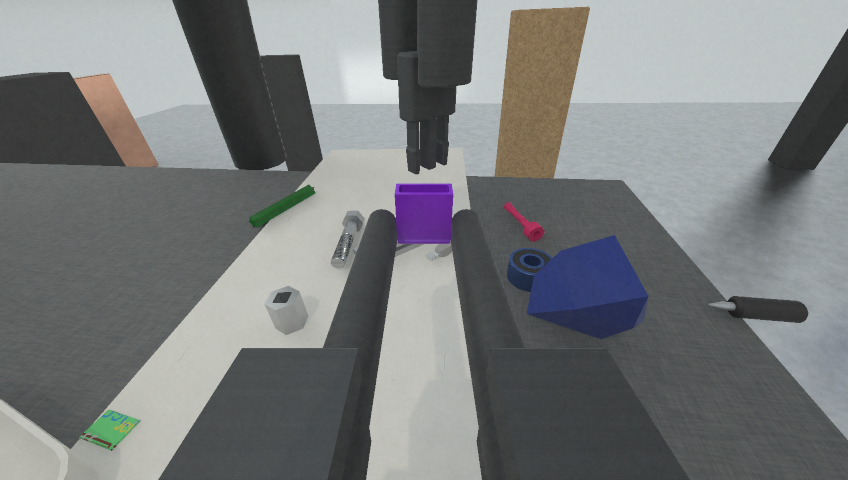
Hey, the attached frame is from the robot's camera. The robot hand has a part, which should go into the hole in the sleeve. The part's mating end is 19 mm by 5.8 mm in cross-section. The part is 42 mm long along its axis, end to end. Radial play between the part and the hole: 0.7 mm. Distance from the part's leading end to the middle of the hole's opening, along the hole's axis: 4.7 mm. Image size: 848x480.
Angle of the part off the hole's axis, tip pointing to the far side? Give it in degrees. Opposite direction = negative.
0
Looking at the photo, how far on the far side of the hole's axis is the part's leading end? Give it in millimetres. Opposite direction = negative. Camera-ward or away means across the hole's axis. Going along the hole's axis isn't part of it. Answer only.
10.6
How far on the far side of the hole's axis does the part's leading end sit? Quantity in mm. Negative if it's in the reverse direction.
10.6
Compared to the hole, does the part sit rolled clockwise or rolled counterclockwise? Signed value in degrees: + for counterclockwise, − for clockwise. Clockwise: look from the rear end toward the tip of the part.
40
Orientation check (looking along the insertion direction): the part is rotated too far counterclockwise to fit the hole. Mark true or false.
True
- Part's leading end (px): [427, 167]
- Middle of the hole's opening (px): [423, 188]
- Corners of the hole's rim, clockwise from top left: [399, 184], [448, 184], [449, 192], [398, 192]
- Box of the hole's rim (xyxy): [398, 184, 449, 192]
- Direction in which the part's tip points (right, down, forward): [0.00, 0.82, 0.58]
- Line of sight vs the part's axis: 68°
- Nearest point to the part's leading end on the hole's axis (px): [423, 177]
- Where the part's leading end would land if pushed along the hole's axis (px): [427, 177]
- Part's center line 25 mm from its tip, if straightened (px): [428, 104]
